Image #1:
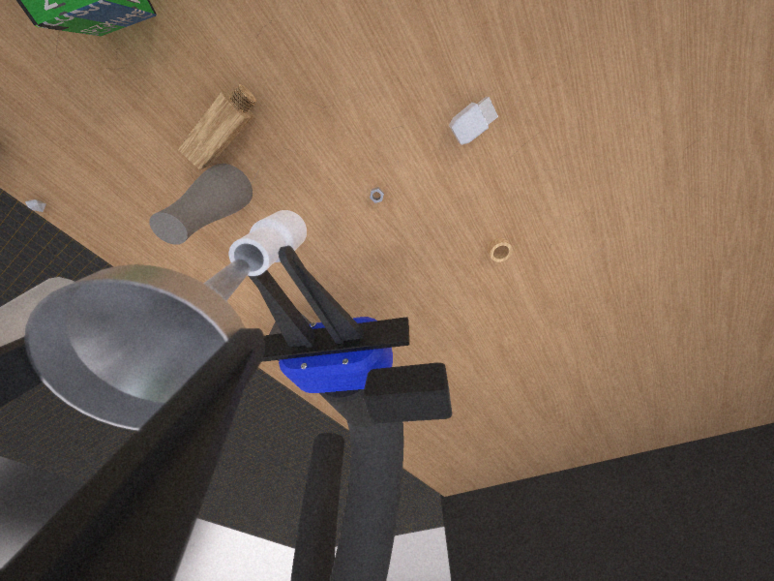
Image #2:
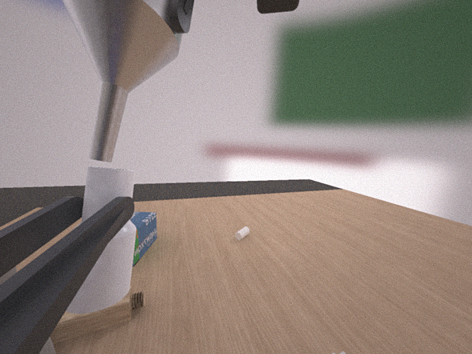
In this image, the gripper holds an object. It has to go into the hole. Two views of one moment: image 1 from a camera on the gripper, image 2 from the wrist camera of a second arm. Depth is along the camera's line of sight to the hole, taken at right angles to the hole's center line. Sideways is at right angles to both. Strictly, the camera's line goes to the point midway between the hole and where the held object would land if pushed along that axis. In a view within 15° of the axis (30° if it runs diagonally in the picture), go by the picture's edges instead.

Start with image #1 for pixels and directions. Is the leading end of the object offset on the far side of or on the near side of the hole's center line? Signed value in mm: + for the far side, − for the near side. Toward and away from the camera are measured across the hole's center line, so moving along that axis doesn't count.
5.2
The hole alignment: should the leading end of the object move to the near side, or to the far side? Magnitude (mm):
Near side, 5.2 mm
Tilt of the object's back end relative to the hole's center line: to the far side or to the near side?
Near side
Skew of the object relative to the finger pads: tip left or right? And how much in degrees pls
Left, 6 degrees
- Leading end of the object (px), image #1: [240, 267]
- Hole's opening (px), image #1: [249, 257]
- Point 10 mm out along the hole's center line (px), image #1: [239, 264]
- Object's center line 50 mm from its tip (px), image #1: [189, 317]
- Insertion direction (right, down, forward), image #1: [-0.01, -0.42, 0.91]
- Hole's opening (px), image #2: [113, 168]
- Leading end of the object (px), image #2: [100, 160]
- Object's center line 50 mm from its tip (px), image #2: [120, 60]
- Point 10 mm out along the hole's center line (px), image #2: [115, 149]
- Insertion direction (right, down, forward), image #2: [-0.11, 0.99, 0.00]
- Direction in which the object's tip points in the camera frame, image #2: [-0.21, 0.98, 0.01]
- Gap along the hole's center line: 3.4 mm
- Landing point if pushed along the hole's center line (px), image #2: [99, 167]
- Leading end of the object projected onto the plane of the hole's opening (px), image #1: [243, 265]
